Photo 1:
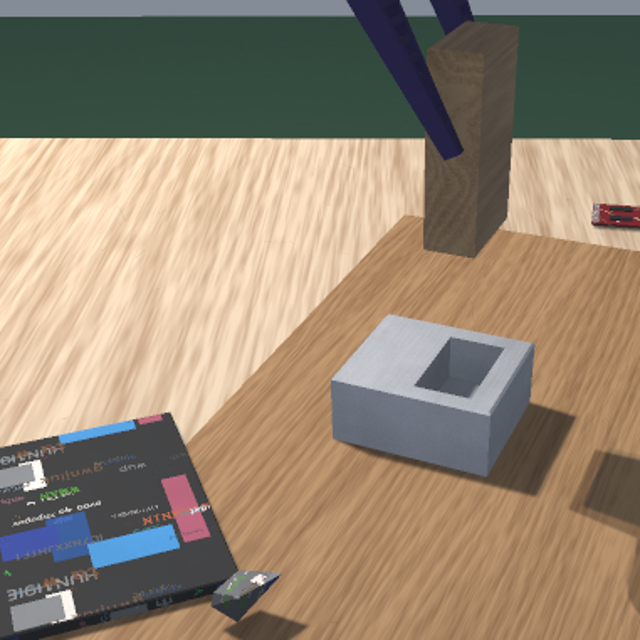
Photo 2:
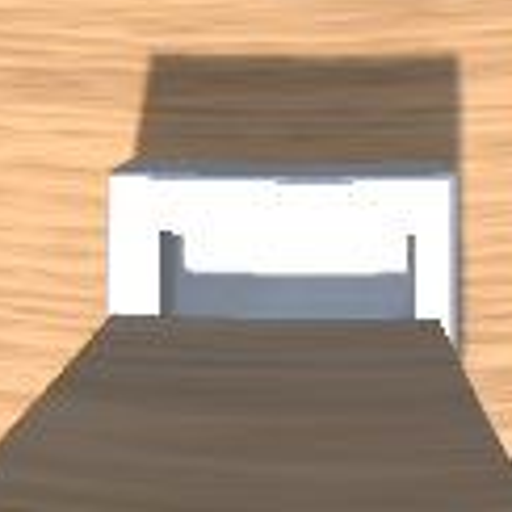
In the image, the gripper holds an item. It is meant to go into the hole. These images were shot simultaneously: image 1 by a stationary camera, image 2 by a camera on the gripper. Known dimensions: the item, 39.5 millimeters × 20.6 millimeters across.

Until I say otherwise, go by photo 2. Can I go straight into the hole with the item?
Yes. It's lined up and straight, so slide it straight in.
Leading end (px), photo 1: [466, 234]
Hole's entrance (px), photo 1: [460, 366]
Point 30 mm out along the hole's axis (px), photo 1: [463, 302]
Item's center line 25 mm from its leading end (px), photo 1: [468, 173]
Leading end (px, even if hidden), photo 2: [275, 392]
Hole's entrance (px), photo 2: [287, 301]
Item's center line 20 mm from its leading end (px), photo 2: [268, 440]
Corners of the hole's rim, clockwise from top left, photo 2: [160, 231], [414, 233], [414, 364], [159, 361]
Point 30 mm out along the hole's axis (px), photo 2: [282, 339]
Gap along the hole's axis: 60.0 mm
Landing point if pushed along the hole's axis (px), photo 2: [287, 300]
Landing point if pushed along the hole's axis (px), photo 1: [460, 366]
